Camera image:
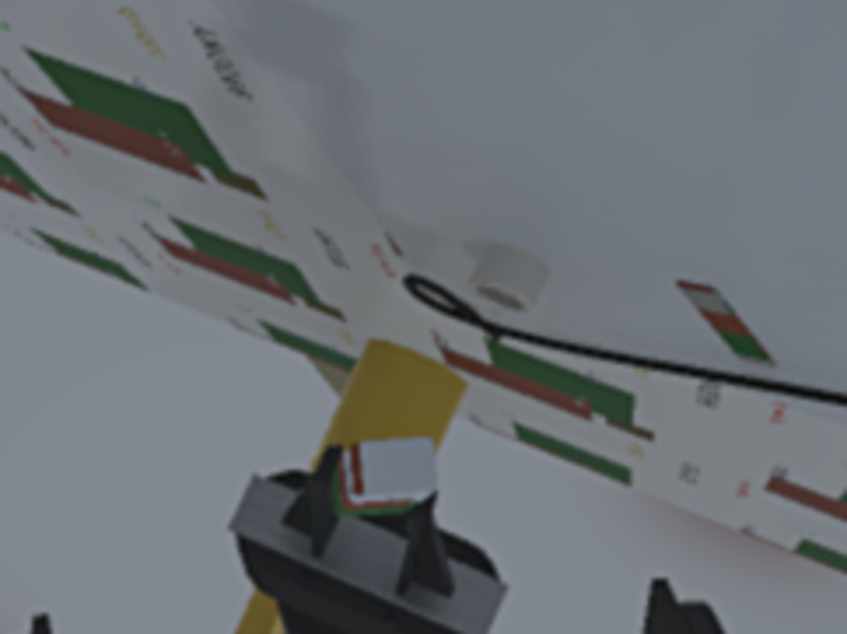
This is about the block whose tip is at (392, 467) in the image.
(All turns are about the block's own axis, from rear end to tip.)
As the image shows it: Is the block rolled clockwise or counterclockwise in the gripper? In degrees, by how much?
Counterclockwise, 30°

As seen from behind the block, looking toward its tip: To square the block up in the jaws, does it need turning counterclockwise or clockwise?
Counterclockwise

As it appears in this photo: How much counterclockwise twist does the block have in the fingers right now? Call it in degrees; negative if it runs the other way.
30
